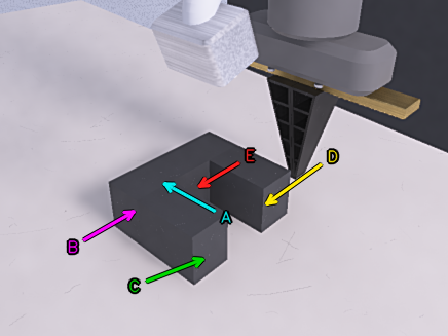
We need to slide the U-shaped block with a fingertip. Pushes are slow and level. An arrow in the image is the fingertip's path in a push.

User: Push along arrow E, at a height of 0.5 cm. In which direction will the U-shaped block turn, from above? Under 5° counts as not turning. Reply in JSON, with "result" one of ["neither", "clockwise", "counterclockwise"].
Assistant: {"result": "counterclockwise"}
